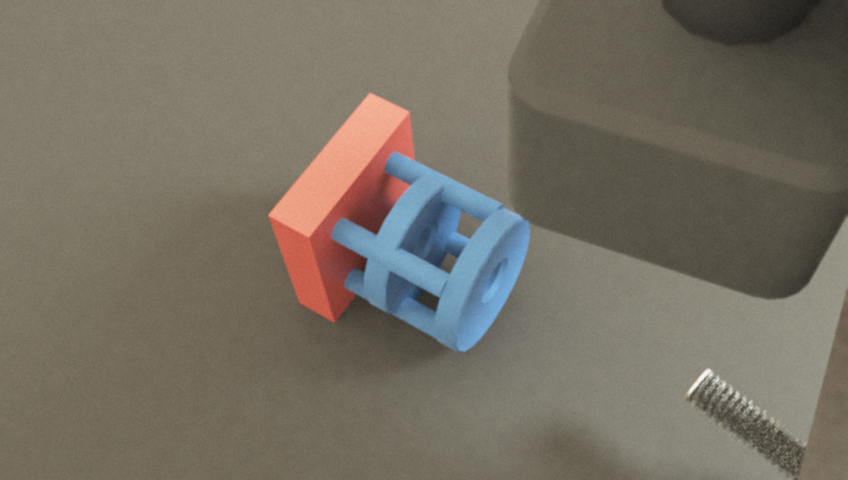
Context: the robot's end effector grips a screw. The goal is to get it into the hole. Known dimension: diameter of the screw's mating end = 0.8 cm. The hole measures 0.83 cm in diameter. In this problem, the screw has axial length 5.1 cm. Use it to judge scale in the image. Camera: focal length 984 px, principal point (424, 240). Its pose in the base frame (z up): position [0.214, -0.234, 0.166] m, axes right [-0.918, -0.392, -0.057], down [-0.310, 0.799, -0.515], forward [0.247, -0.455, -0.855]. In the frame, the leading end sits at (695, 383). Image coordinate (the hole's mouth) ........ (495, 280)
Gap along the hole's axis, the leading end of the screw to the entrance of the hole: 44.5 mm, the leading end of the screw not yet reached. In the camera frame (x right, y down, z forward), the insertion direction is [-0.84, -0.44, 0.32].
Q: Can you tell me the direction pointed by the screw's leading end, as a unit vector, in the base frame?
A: [0.94, -0.35, 0.02]

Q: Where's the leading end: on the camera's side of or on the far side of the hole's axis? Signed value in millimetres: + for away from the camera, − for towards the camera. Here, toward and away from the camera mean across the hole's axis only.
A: -0.7

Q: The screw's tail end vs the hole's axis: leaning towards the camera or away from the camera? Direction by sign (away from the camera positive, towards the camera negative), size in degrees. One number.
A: -4

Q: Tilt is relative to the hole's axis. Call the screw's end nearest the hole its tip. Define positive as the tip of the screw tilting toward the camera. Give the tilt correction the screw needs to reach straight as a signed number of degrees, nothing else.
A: 4

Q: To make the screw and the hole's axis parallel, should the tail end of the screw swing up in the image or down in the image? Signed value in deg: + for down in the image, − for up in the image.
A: -10

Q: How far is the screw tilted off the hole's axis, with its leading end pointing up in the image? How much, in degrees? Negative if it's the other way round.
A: 10

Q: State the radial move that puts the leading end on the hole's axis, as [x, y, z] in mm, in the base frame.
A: [0.0, 0.0, -0.8]

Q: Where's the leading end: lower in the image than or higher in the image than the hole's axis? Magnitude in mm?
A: 0.3 mm higher
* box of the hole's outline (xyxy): [484, 262, 505, 298]
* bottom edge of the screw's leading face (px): (683, 399)
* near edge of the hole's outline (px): (490, 278)
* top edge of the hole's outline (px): (504, 262)
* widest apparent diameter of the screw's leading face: 40 px
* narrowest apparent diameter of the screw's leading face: 4 px
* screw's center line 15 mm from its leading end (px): (762, 435)
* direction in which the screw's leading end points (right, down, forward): [-0.72, -0.58, 0.38]
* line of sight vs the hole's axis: 76°
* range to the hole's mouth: 20.4 cm
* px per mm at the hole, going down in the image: 4.8
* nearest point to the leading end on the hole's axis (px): (695, 385)
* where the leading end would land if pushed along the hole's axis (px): (495, 278)
